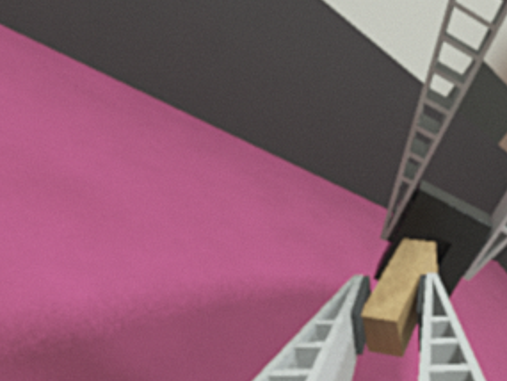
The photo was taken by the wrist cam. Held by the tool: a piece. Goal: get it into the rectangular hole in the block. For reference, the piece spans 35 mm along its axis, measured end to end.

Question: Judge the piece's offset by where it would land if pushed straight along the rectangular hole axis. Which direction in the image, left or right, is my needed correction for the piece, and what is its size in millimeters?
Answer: Right, 4.0 mm
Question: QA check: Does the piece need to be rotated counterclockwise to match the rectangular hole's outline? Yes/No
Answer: No
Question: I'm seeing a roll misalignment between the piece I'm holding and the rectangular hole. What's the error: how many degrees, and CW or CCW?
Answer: 29.4° CCW
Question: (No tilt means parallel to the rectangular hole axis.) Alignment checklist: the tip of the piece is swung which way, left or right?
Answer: right
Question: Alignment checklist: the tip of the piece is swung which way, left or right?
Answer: right
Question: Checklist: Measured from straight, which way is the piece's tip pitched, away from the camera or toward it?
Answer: The tip is pitched 15.7° toward the camera.
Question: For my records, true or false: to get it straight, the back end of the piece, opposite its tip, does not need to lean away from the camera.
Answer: True
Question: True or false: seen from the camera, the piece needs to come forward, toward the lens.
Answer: False
